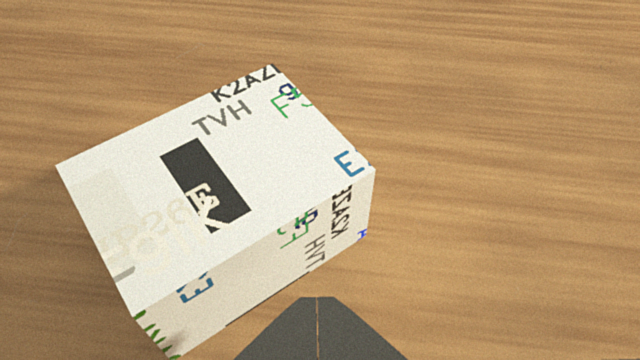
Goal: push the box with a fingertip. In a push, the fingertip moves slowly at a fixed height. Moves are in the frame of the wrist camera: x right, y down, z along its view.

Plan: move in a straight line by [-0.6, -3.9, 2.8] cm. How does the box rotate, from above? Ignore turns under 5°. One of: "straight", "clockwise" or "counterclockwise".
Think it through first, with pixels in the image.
The push goes from [317, 315] to [298, 159].
In the image, it goes mostly up.
The center of mass is at [225, 203]. Projected to the push's height, it's at [219, 183].
The push's line passes right of the center of mass.
Pushing up, right of the center of mass, turns it counterclockwise.
Answer: counterclockwise
